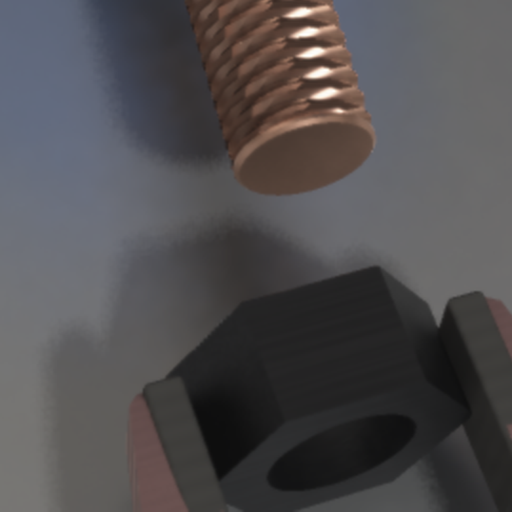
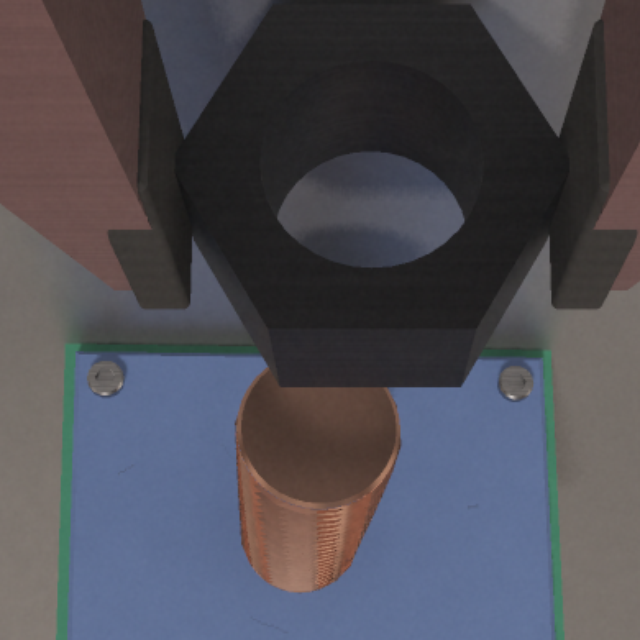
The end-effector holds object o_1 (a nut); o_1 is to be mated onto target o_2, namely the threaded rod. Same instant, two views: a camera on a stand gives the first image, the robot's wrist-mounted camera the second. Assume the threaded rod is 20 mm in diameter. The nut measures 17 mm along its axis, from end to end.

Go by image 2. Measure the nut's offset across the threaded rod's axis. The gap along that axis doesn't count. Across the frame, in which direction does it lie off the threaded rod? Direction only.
right
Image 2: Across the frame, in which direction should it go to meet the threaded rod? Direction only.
left
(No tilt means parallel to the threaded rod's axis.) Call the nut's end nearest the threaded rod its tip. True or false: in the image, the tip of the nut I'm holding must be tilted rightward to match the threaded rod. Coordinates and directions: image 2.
False
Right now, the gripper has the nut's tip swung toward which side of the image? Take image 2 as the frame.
Right
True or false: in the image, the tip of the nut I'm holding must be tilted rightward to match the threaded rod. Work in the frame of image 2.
False
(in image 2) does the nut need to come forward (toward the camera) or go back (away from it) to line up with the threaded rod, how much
forward, 15.7 mm
